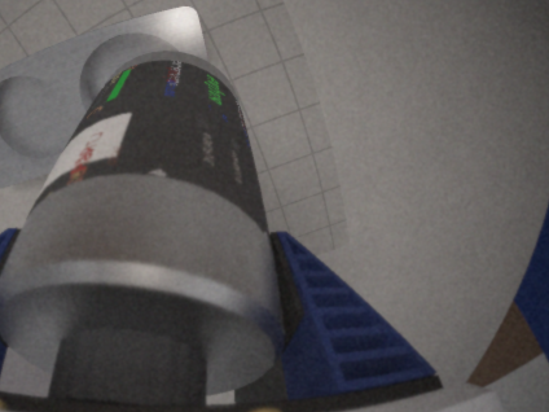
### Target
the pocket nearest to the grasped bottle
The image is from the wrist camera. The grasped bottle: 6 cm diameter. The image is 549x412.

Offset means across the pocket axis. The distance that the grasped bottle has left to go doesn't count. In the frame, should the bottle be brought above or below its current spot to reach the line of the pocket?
Below

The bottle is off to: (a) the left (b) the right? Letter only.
b

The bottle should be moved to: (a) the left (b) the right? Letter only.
a

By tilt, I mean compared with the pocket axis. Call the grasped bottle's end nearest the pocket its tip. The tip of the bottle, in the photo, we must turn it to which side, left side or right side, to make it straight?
left

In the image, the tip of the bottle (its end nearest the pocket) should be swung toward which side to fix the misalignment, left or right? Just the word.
left

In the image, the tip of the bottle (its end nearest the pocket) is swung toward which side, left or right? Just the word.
right

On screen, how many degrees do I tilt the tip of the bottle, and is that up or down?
8.6°, down

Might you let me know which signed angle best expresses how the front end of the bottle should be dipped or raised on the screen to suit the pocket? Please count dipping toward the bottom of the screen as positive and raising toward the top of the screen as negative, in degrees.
+8.6°

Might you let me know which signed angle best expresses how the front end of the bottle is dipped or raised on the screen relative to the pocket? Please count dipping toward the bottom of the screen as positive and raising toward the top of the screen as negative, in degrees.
-8.6°
